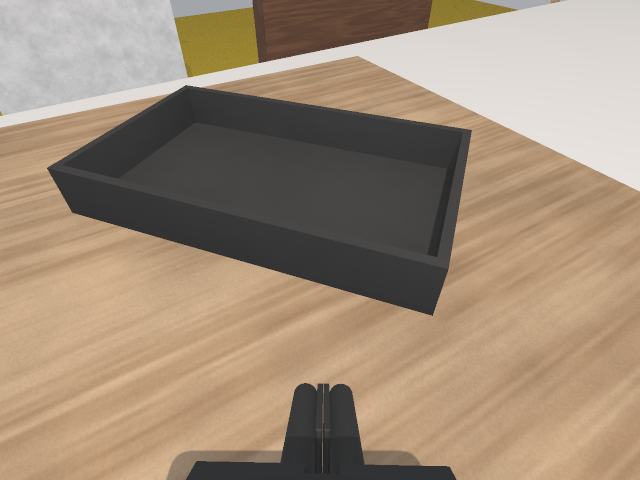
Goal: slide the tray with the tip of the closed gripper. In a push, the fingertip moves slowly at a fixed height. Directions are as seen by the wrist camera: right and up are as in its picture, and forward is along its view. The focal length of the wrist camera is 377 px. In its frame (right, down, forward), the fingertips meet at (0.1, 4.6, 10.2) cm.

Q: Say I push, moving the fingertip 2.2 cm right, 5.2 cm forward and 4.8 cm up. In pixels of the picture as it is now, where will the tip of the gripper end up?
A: (376, 234)

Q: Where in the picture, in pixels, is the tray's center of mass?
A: (277, 179)

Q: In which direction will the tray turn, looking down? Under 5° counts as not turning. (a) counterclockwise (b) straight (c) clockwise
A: a

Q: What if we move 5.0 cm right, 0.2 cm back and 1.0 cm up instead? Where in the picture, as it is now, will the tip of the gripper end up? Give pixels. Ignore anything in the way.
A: (511, 374)

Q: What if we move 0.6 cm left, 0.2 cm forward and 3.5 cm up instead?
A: (301, 278)
